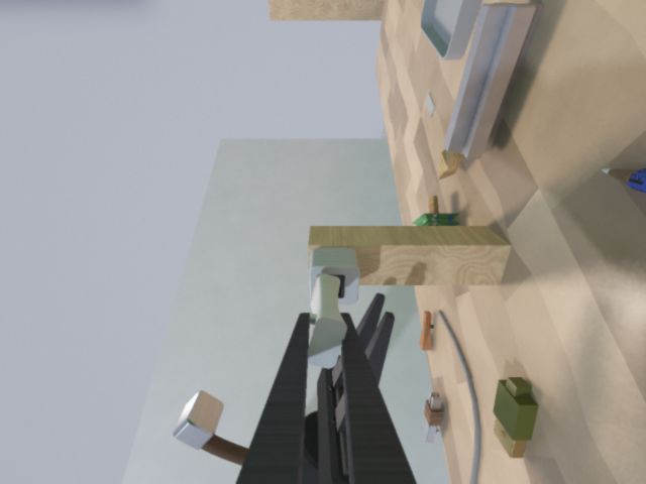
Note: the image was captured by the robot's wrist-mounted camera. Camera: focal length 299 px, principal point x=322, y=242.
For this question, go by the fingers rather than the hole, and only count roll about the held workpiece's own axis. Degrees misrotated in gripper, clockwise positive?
+15°
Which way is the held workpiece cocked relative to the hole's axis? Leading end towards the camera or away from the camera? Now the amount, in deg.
away, 11°
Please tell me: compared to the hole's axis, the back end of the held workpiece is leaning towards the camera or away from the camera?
towards
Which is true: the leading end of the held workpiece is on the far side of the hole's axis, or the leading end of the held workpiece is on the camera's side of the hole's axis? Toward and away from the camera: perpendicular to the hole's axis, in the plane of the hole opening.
camera's side
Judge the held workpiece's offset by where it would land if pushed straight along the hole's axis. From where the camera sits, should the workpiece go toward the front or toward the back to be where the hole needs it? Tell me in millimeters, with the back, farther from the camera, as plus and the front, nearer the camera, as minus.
+4 mm
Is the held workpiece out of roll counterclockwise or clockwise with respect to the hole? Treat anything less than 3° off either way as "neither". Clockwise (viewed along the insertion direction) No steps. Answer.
clockwise
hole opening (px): x=330, y=287
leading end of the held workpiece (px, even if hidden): x=325, y=286
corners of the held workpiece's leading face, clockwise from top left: x=318, y=274, x=337, y=279, x=332, y=297, x=313, y=292
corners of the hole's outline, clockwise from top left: x=320, y=278, x=341, y=278, x=341, y=296, x=320, y=296
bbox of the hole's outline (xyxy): [320, 278, 341, 296]
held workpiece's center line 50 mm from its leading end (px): x=325, y=321
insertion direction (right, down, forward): [0.00, -0.43, 0.90]
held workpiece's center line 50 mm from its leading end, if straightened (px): x=325, y=335
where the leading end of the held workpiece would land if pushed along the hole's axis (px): x=325, y=283
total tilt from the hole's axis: 11°
